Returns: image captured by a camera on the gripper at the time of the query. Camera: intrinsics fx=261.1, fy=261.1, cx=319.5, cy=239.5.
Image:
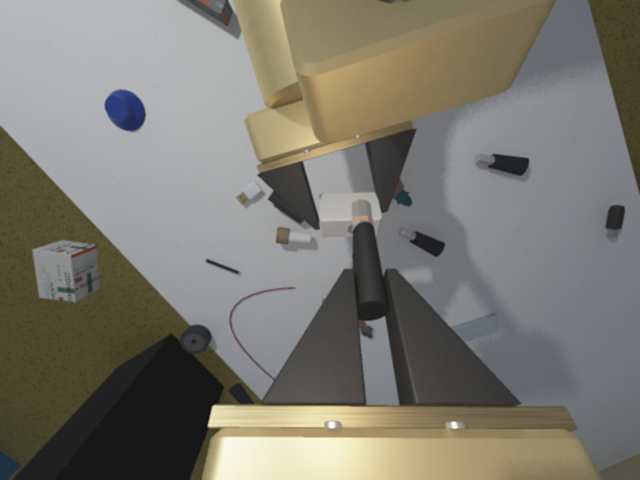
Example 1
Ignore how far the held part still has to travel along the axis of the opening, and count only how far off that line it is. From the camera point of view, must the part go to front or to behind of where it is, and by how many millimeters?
To behind, 40 mm
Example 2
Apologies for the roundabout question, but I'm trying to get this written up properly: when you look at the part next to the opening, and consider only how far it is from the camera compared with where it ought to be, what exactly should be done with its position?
Move it farther from the camera
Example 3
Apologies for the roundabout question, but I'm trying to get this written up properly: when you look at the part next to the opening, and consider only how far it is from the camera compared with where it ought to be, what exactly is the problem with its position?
It's too close to the camera
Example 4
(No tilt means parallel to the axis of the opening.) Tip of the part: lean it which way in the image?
Left
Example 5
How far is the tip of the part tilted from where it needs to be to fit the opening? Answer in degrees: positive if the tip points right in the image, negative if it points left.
+2°
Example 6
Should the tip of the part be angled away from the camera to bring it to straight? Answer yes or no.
yes
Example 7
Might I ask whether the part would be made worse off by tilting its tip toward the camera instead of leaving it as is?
Yes
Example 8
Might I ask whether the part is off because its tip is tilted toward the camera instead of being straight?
Yes
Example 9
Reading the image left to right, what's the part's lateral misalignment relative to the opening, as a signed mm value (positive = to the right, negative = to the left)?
+5 mm
